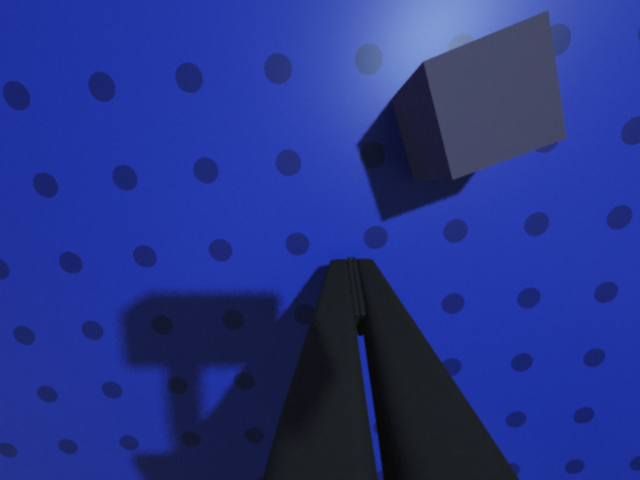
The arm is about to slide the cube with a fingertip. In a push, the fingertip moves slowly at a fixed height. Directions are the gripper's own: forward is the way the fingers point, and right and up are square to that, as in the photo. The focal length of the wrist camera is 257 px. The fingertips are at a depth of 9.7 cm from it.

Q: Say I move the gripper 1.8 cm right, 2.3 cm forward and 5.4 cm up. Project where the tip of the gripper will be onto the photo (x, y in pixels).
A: (407, 96)

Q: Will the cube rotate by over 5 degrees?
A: Yes.
